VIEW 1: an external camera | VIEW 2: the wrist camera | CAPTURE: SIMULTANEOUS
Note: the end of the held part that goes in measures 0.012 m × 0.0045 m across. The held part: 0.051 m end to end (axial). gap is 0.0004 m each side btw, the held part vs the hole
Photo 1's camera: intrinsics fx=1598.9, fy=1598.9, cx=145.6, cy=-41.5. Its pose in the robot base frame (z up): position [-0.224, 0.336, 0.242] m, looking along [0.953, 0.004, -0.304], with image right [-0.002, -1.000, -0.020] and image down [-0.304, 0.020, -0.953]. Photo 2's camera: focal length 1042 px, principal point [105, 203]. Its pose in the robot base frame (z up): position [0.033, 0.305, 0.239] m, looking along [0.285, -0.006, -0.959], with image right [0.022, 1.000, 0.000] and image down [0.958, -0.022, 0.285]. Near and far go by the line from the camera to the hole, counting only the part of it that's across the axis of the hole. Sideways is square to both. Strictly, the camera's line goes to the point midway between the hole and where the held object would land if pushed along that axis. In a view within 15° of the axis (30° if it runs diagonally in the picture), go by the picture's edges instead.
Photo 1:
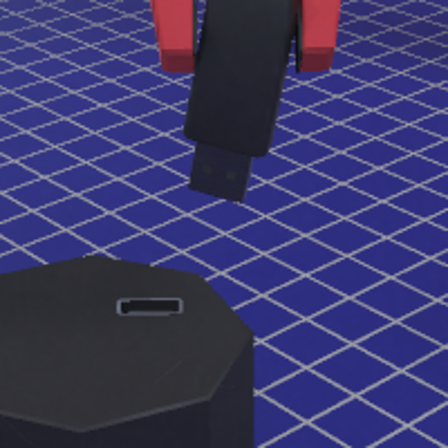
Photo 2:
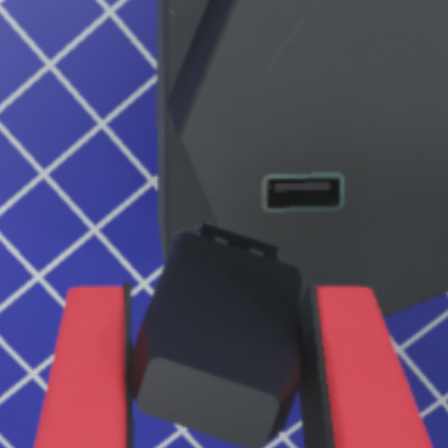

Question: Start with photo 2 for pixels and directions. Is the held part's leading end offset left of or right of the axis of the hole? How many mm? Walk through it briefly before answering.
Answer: Tip at [236, 248], hole at [303, 192]
Gap along the axis ≈ 26.6 mm
Pushed straight in, it lands at [217, 198]
Its miss has a component of 78.3 px left
Scale that way ≈ 5.82 px/mm
Offset = 78.3 / 5.82 = 13.5 mm
Answer: Left, 13.5 mm
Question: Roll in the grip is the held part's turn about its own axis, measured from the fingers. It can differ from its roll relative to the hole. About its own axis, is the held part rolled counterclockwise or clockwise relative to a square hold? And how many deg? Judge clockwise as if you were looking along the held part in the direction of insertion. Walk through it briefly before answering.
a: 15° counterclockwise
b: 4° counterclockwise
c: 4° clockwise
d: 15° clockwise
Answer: Across its tip, its midline runs from [197, 235] to [275, 260]
Square in the fingers, that would run from [196, 245] to [277, 250]
So it's rolled about 15° clockwise
Answer: d
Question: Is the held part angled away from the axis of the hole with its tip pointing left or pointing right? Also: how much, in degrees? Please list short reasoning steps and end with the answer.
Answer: Tip at [236, 248]
50 mm back along its center line: [207, 400]
If it were straight, that would be at [294, 406]
The difference has a component of 74.4 px left
At about 9.63 px/mm, that's 74.4 / 9.63 = 7.7 mm
Its tail end leans asin(7.7 / 50) = 9° that way, so its tip points right
Answer: Right, 9°
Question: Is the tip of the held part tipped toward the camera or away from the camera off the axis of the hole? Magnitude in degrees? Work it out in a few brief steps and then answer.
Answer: Tip at [236, 248]
50 mm back along its center line: [207, 400]
If it were straight, that would be at [294, 406]
The difference has a component of 39.1 px toward the camera
At about 8.81 px/mm, that's 39.1 / 8.81 = 4.4 mm
Its tail end leans asin(4.4 / 50) = 5° that way, so its tip points away from the camera
Answer: Away, 5°
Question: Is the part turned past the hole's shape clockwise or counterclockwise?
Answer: clockwise
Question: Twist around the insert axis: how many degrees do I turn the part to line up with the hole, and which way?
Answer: 17°, counterclockwise
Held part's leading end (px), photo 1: [217, 192]
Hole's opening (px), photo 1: [149, 306]
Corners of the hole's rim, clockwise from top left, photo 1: [120, 301], [178, 299], [179, 312], [120, 313]
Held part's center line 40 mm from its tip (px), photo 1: [250, 17]
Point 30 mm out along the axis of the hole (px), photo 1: [147, 180]
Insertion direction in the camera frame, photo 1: [0.02, 0.95, 0.30]
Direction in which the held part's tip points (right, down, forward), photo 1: [-0.16, 0.94, 0.31]
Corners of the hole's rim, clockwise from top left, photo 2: [266, 178], [340, 177], [339, 206], [266, 208]
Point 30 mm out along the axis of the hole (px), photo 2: [340, 249]
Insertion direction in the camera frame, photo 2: [0.00, -0.28, 0.96]
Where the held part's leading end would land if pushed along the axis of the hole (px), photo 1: [217, 303]
